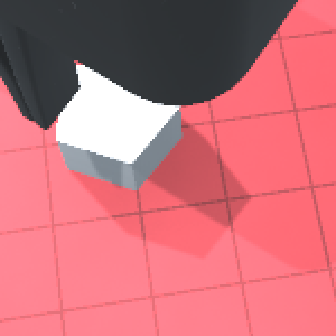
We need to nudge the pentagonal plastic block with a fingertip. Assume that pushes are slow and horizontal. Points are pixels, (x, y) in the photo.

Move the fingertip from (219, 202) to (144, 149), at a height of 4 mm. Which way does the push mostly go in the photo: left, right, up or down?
left

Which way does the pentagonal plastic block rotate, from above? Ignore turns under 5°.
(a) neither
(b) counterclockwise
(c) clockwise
a
